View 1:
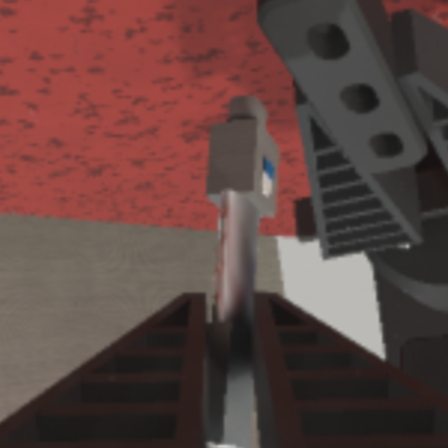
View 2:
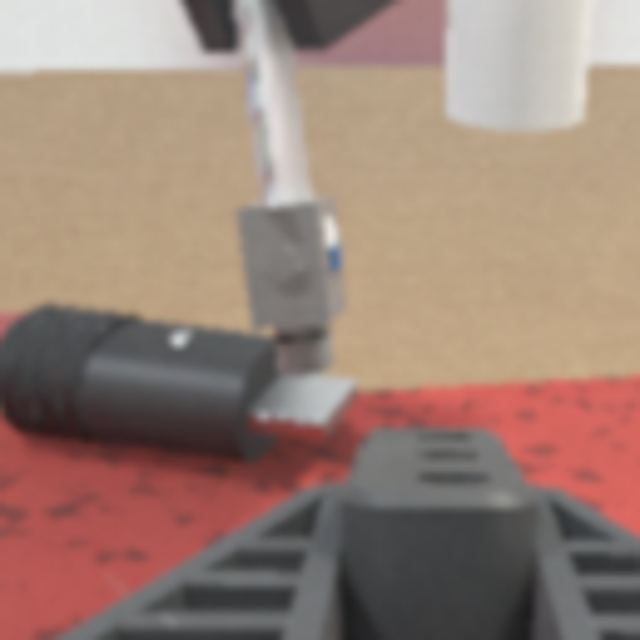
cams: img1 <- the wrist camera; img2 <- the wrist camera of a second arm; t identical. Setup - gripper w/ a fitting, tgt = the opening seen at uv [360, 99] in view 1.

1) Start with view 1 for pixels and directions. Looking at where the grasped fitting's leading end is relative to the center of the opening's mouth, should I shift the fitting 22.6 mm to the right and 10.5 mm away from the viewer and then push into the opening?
No. Tilt the fitting's rear end 4° to the right and 8° toward the viewer, pivoting on its tip. Twist it 6° anticlockwise, as seen from its rear end. Then make that move, and slide it straight in.

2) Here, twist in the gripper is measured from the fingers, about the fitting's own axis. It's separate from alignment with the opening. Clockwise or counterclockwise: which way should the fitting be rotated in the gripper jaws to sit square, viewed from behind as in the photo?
Clockwise

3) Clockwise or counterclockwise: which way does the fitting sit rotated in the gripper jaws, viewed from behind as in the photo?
Counterclockwise

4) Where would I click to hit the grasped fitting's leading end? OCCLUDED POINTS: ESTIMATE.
(248, 106)

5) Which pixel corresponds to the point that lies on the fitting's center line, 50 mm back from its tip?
(230, 357)

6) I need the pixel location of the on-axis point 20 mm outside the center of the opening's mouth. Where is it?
(363, 183)

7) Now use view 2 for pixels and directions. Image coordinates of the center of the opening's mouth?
(447, 454)

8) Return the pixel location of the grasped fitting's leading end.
(307, 370)

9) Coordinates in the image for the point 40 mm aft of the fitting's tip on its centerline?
(265, 32)

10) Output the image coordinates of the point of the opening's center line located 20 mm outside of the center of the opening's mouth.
(450, 274)

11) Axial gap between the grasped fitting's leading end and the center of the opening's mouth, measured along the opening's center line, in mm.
8.3 mm

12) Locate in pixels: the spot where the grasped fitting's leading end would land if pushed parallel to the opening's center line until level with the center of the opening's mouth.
(307, 436)

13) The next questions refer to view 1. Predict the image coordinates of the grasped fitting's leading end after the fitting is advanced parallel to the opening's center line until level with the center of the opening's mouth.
(248, 71)

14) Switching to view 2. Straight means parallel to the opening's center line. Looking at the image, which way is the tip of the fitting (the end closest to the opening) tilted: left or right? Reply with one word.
right

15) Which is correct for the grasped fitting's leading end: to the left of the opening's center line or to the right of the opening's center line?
left

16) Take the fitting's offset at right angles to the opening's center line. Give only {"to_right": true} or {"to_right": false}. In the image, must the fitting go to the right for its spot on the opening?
{"to_right": true}
